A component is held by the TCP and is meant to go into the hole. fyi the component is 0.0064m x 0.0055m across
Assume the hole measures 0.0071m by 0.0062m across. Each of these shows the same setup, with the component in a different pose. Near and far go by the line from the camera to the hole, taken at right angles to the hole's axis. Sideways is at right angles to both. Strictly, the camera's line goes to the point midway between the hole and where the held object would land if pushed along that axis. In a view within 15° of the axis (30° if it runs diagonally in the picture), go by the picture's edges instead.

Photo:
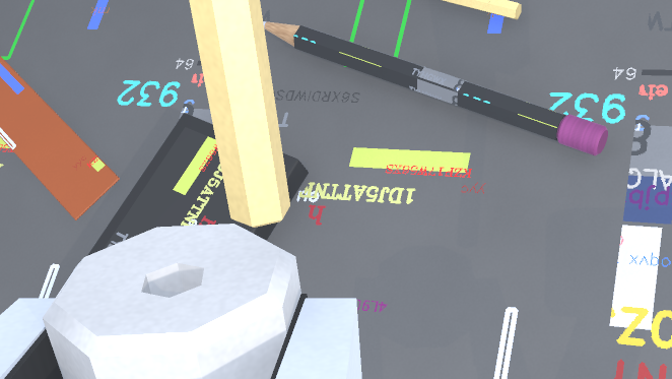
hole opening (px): [173, 279]

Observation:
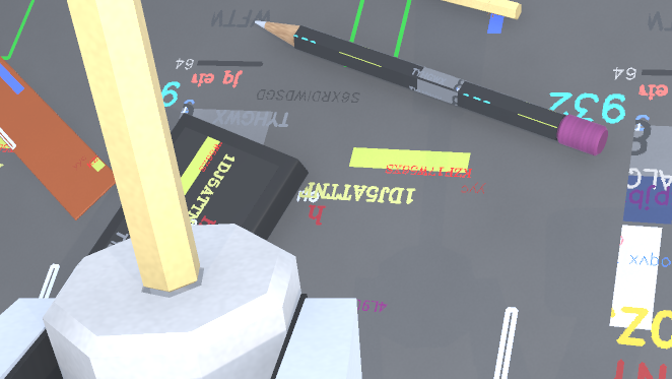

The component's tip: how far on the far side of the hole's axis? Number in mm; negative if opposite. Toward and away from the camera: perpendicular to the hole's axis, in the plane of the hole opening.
0.0
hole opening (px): [173, 279]
